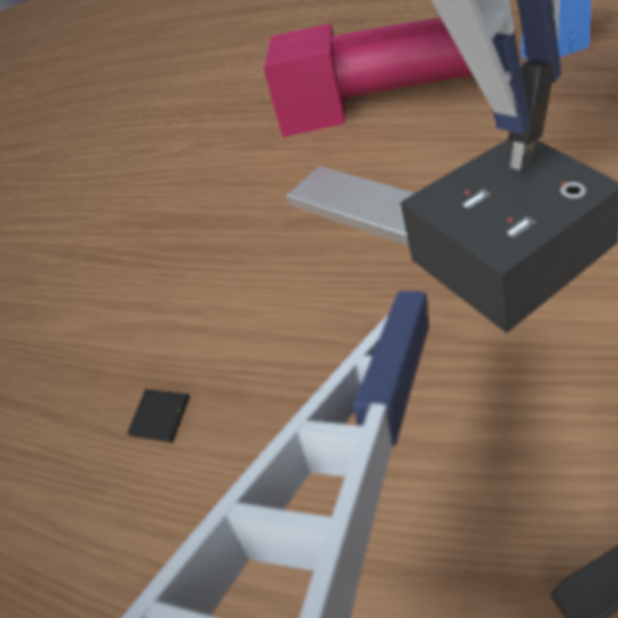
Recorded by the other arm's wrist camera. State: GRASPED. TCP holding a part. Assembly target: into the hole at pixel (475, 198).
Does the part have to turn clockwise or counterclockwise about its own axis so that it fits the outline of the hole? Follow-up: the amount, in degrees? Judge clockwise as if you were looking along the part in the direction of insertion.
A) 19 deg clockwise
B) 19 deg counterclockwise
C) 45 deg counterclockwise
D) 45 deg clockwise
A

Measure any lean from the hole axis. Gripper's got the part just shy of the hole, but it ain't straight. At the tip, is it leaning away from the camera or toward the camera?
Toward

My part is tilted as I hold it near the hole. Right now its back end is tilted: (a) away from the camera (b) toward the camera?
a

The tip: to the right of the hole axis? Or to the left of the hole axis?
right

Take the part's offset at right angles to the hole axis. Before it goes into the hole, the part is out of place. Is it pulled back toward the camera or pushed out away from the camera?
Pushed out

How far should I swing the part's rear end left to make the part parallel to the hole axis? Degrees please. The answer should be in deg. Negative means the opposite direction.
11

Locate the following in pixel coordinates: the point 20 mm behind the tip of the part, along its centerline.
[528, 120]

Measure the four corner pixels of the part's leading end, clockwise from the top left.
[509, 167], [521, 160], [531, 163], [519, 170]

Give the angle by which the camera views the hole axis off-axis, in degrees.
51

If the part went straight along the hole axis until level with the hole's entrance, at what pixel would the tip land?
[521, 175]

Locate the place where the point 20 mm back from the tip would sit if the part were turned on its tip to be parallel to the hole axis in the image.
[519, 124]

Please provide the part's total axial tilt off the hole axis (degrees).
19
